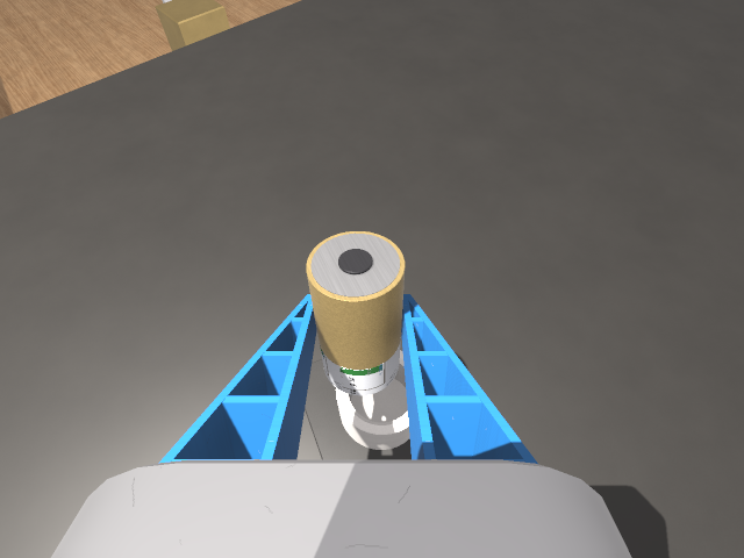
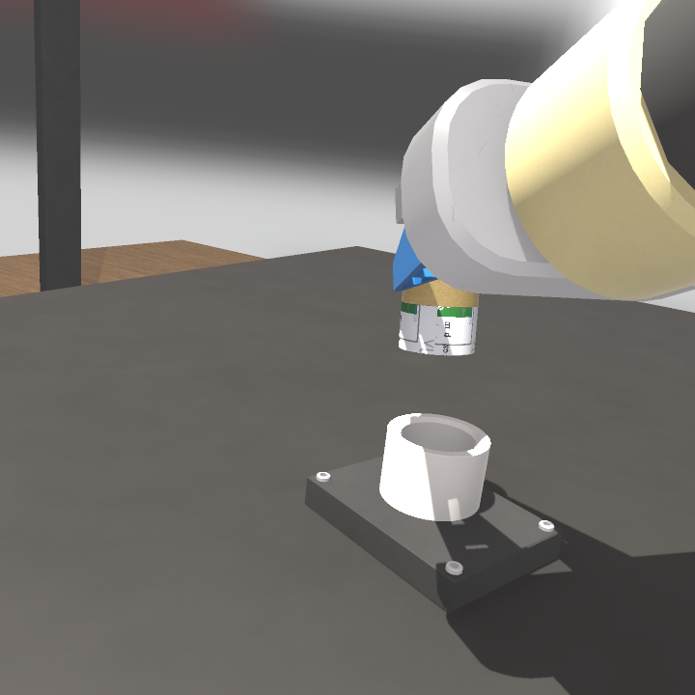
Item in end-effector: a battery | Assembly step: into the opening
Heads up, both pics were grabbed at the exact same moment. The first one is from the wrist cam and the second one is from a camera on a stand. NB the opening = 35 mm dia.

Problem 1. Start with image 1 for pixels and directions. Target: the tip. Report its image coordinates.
(361, 361)
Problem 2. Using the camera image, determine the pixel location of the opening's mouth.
(381, 387)
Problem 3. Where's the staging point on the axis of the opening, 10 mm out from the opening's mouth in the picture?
(381, 380)
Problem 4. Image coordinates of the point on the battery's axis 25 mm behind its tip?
(359, 327)
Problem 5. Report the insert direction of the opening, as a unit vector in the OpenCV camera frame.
[0.00, 0.56, 0.83]
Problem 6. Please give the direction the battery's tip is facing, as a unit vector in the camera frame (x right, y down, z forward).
[0.01, 0.68, 0.73]
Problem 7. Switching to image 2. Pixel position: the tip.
(436, 349)
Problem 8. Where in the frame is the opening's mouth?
(438, 433)
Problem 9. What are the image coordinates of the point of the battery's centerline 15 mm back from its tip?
(438, 315)
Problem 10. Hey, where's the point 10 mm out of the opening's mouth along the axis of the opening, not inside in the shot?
(441, 413)
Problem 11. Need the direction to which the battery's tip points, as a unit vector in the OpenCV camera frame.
[-0.05, 0.99, 0.15]
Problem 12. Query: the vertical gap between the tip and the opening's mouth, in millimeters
41.7 mm
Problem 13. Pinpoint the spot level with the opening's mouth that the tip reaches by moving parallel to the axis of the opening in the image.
(423, 437)
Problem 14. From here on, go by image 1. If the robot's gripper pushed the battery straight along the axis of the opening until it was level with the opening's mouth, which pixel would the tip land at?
(363, 394)
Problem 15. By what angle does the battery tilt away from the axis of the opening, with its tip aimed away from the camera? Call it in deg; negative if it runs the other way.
-8.5
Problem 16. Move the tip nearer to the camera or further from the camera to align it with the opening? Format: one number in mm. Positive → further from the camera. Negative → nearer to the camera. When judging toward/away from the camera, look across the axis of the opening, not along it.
+3.5
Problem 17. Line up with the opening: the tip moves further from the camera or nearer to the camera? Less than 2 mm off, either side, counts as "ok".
further
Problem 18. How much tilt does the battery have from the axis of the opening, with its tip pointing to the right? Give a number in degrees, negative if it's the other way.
+0.5
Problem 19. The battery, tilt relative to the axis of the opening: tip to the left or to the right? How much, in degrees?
right, 0.5°
